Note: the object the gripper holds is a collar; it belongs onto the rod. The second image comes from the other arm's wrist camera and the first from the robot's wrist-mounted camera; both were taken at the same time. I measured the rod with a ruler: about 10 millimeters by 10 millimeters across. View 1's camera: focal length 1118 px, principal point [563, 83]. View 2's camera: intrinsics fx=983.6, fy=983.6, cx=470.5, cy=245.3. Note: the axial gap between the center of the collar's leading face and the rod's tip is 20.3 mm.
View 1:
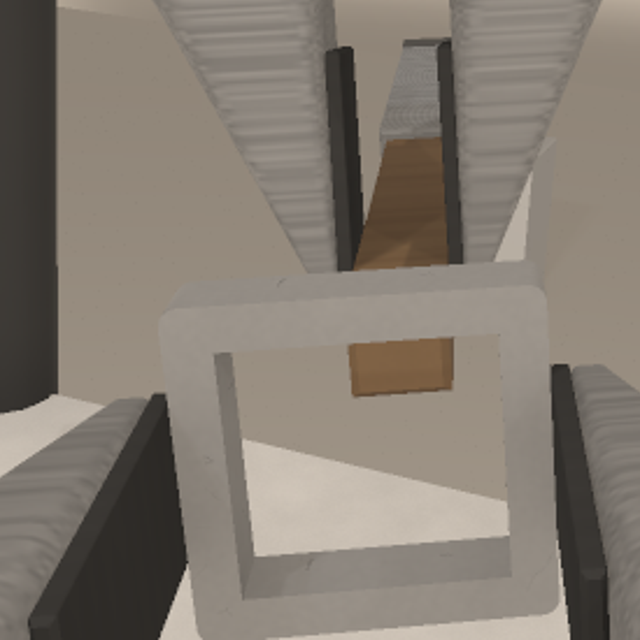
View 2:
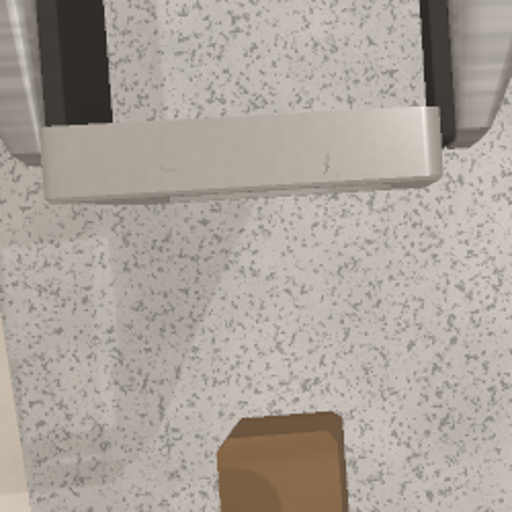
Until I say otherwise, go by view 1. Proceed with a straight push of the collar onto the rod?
Yes. It's lined up and straight, so guide it straight on.
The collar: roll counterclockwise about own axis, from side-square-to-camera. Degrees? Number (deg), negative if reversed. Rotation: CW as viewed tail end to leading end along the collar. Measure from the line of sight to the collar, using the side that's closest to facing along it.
12.1
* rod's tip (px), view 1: [398, 352]
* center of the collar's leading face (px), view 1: [373, 432]
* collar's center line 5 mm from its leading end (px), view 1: [368, 467]
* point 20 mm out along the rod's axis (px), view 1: [383, 464]
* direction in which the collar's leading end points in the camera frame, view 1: [-0.08, -0.22, 0.97]
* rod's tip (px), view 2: [282, 424]
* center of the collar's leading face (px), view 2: [268, 194]
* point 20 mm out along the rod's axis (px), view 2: [266, 198]
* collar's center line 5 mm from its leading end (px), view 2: [264, 135]
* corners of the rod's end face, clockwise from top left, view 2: [242, 418], [332, 410], [326, 430], [227, 438]
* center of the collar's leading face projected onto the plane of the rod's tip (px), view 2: [285, 431]
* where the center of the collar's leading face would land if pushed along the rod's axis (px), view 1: [390, 323]
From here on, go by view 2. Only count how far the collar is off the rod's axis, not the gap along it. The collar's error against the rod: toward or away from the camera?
Toward
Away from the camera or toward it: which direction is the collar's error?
Toward the camera.
